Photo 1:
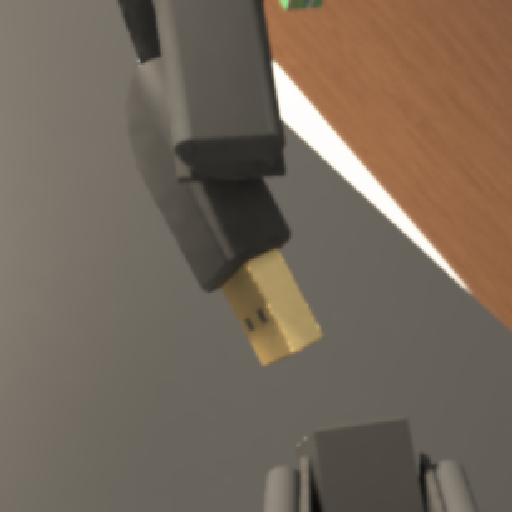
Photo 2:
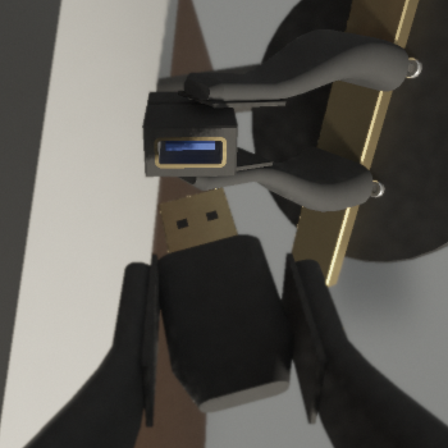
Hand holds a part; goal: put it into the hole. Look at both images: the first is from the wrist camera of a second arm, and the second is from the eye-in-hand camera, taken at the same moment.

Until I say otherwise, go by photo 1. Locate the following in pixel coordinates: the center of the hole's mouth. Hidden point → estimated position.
[345, 431]
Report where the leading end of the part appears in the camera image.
[292, 353]
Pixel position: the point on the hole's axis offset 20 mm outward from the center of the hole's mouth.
[320, 278]
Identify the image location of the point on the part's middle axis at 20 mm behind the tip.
[215, 207]
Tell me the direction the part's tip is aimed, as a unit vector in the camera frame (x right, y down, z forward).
[0.46, 0.88, 0.11]
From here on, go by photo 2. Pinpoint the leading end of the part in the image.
[192, 202]
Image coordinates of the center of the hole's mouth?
[190, 152]
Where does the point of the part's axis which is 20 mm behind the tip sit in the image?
[218, 298]
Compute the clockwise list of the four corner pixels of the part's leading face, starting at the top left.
[158, 203], [223, 186], [225, 201], [163, 218]
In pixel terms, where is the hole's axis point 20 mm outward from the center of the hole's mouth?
[191, 203]
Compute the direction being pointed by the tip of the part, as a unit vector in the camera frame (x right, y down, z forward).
[-0.21, -0.76, 0.61]
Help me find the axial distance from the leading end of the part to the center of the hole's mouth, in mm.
10.6
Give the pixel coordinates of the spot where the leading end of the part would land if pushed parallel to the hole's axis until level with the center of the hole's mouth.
[191, 176]
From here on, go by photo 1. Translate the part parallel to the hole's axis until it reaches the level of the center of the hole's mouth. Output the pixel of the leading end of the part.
[305, 436]
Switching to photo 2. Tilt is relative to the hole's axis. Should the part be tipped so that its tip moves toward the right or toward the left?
Its tip should move toward the right.
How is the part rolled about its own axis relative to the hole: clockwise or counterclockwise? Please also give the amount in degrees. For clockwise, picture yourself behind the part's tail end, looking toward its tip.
12° counterclockwise
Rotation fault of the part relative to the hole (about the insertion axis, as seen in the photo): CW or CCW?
CCW
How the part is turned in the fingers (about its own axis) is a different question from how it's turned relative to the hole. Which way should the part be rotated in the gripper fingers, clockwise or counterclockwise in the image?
Clockwise
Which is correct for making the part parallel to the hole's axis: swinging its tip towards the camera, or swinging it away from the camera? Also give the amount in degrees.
22° away
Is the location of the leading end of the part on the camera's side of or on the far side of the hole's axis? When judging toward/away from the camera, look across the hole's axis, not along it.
Far side
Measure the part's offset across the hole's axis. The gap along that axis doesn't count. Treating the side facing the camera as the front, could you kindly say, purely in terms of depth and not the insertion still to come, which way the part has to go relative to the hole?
Toward the front
